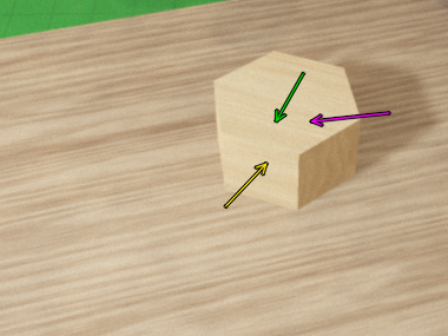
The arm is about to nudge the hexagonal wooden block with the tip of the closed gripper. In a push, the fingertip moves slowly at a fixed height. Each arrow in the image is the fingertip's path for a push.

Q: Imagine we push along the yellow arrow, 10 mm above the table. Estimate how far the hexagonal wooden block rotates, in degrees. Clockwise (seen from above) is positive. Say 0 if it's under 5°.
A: 0
